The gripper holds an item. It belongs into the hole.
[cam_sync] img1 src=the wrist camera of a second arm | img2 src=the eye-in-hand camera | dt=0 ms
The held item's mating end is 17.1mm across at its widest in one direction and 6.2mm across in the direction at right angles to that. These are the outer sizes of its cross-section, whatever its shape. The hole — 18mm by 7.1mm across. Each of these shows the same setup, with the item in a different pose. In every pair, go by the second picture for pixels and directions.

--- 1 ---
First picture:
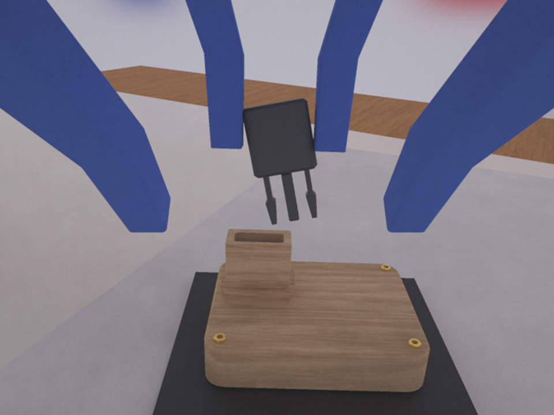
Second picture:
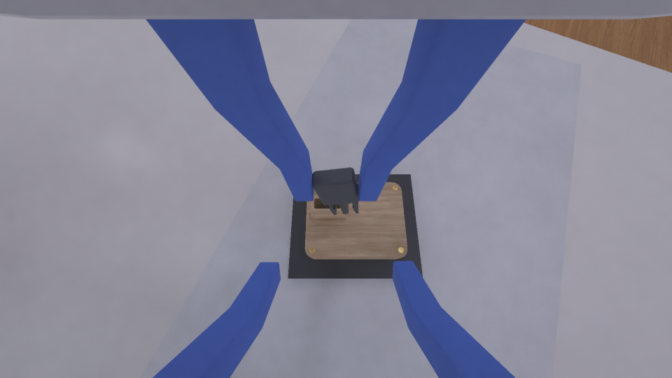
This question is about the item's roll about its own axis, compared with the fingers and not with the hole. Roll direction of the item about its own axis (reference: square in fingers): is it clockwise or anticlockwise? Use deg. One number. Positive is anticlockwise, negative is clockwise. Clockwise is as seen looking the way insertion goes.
-1.0

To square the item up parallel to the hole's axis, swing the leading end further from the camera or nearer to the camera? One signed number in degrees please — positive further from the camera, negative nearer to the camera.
9.7

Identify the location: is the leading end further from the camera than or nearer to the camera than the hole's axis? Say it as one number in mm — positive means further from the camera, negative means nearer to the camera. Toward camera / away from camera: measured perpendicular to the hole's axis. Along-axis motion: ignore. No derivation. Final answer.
-7.4

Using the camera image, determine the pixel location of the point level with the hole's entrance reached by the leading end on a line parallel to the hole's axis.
(345, 214)

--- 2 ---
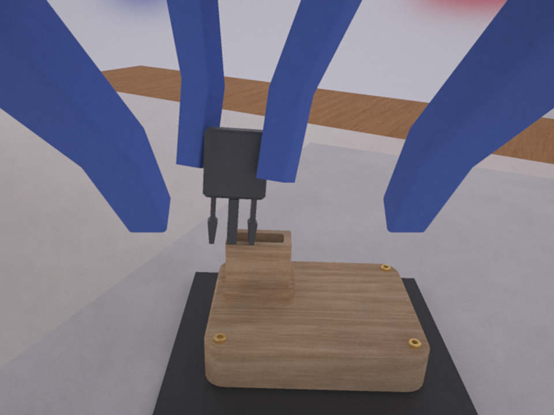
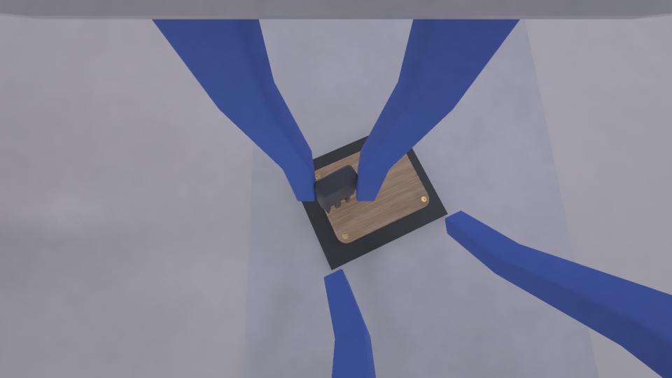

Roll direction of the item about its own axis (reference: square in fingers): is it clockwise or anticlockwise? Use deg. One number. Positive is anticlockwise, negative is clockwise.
30.5

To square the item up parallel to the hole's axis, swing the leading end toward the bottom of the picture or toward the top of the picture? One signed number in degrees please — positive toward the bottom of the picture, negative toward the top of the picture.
-9.0

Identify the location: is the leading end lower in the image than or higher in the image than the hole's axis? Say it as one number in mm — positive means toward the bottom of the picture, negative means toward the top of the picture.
10.3

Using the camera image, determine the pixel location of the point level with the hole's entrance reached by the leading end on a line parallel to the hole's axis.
(335, 203)

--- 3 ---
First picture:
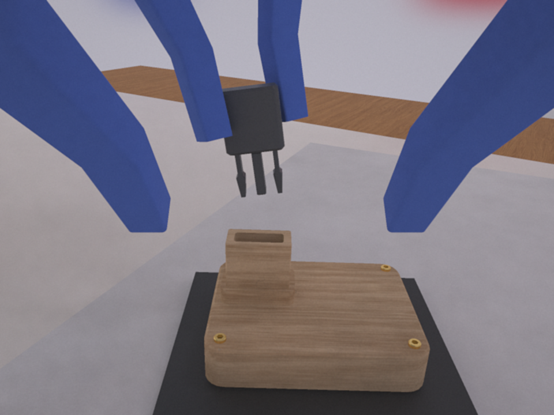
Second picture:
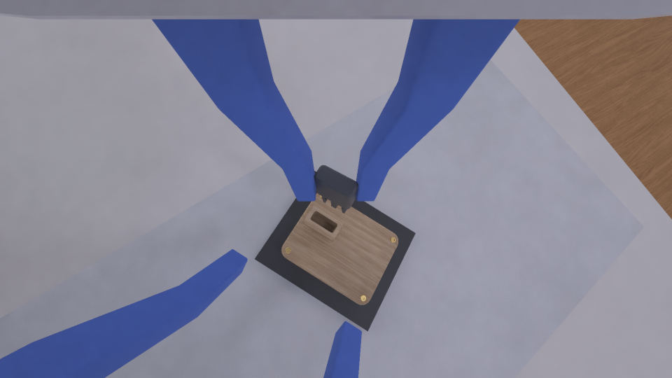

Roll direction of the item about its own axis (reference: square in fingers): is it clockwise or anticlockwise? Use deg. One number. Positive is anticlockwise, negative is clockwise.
-29.9

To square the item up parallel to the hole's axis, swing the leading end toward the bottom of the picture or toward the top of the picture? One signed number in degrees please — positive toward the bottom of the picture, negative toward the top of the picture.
-5.3

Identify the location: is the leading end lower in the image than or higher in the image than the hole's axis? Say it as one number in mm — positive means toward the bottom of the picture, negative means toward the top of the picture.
-10.1

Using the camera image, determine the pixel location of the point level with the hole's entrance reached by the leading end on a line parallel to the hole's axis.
(333, 207)
